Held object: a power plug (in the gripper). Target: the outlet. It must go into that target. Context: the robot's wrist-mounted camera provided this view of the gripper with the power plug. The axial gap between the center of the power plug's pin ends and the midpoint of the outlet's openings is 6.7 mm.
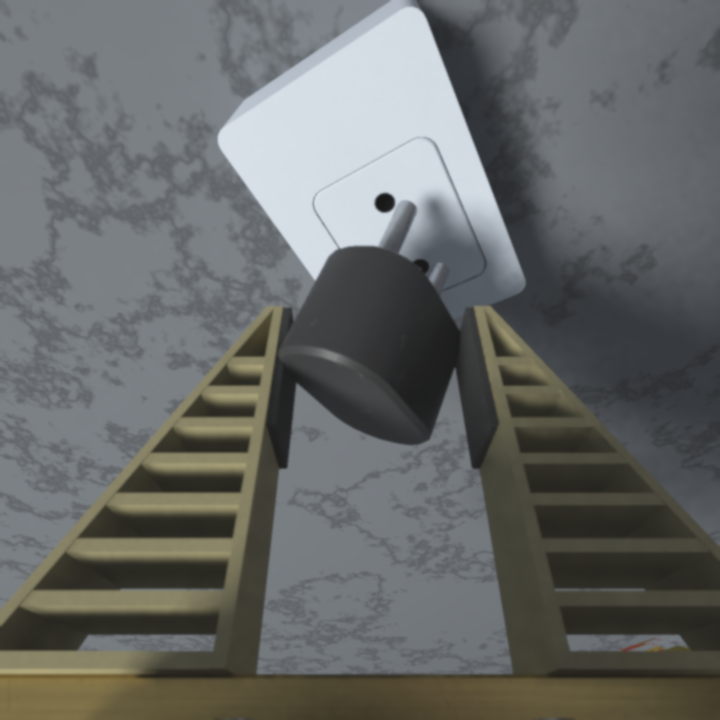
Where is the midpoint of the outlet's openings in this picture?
[403, 236]

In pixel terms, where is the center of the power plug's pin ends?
[426, 238]

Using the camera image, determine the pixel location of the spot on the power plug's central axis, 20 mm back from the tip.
[395, 310]

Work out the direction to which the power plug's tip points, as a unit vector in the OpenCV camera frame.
[0.37, -0.84, 0.39]

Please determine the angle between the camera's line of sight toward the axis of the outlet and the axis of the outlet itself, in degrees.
28

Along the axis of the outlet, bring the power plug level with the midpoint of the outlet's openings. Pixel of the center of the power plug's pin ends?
[423, 225]

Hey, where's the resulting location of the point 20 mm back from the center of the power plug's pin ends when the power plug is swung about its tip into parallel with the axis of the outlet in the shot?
[433, 288]

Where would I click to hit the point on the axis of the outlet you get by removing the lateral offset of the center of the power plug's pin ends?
[404, 250]

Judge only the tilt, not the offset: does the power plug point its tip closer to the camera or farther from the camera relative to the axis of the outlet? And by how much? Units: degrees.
18 degrees closer

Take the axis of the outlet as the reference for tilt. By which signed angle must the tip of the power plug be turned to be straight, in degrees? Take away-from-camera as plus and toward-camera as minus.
+18°

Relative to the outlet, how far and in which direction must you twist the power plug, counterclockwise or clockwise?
Twist it 2° counterclockwise.

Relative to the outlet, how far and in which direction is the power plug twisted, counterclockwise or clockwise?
It's twisted 2° clockwise.

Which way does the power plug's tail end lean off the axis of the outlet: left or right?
Left

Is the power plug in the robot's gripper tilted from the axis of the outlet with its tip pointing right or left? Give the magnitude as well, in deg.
24 degrees right

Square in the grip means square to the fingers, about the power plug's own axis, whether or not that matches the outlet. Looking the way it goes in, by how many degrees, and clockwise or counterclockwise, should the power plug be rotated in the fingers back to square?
It should be rotated 32° clockwise back to square.

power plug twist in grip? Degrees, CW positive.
-32°

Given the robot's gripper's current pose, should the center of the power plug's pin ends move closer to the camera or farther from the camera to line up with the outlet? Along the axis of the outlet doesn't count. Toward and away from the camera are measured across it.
Farther
